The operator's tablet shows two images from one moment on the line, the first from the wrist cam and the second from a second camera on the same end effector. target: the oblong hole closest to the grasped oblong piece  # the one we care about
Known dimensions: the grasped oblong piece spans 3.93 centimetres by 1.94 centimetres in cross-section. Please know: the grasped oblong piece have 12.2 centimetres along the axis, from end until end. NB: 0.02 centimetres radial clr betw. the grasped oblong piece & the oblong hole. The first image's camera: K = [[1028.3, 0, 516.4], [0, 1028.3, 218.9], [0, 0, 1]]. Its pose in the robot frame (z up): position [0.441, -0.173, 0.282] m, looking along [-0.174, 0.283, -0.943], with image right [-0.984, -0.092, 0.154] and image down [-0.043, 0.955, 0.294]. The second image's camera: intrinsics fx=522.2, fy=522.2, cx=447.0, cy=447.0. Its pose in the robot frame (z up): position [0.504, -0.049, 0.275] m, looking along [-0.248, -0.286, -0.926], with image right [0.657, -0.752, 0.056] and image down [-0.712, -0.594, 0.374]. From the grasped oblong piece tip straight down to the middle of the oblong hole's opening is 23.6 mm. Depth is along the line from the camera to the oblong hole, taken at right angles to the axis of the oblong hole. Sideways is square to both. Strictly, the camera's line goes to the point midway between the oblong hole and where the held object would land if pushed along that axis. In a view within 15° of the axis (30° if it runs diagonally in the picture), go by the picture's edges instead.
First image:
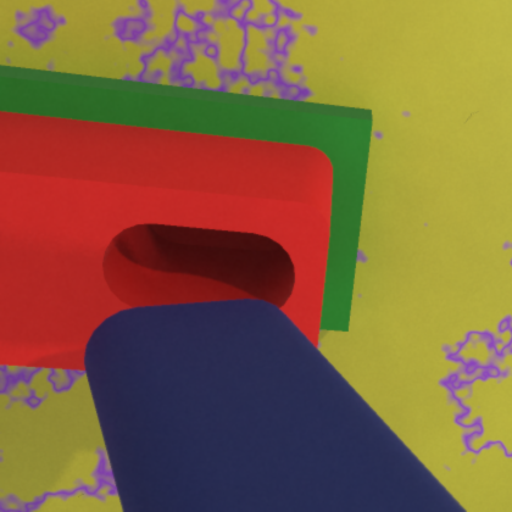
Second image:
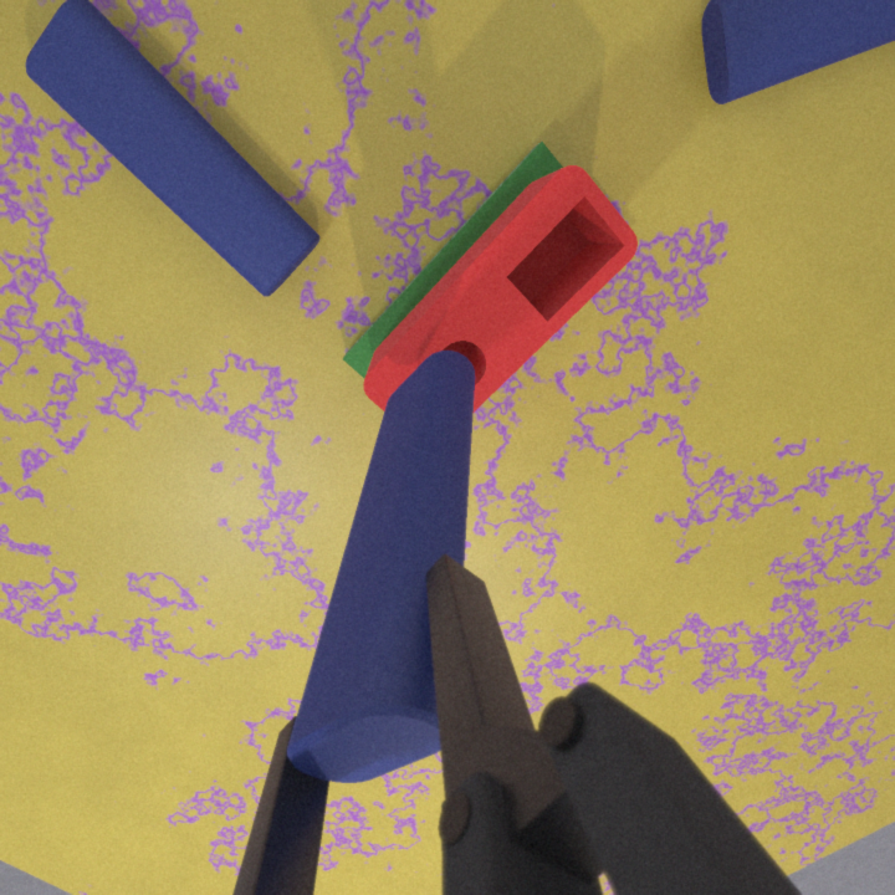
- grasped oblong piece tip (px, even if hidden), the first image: (192, 349)
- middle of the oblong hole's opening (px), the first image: (200, 272)
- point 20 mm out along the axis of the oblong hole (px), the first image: (186, 307)
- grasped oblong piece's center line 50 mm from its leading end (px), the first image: (251, 450)
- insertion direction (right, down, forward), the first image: [-0.15, -0.29, 0.94]
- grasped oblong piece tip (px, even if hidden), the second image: (429, 390)
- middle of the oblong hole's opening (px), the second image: (444, 382)
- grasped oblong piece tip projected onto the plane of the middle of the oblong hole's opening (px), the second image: (428, 374)
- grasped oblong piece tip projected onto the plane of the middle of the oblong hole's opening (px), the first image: (208, 303)

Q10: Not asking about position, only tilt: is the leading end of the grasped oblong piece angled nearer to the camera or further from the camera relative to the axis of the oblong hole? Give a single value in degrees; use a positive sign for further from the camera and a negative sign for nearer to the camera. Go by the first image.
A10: +11

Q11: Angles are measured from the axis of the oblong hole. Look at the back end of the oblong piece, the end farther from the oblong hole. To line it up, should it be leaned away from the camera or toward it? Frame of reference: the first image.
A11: Away

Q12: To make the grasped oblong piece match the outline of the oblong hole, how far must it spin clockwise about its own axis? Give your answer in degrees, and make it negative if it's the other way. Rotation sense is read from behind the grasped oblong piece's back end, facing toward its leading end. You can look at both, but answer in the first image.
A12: +4

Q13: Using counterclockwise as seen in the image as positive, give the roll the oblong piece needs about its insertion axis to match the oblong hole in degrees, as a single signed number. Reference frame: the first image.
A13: -4

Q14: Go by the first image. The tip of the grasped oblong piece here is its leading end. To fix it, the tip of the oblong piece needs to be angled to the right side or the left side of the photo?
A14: It needs to be angled to the right side.

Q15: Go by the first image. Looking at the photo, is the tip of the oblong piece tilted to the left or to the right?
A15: To the left.

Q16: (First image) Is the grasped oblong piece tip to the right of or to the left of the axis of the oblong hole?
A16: right

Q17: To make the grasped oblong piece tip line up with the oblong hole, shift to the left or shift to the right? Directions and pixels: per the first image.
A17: left

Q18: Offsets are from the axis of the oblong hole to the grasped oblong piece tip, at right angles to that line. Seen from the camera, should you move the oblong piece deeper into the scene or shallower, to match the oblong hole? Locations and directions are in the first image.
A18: Shallower

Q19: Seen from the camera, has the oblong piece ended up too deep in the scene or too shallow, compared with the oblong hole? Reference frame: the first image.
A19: Too deep
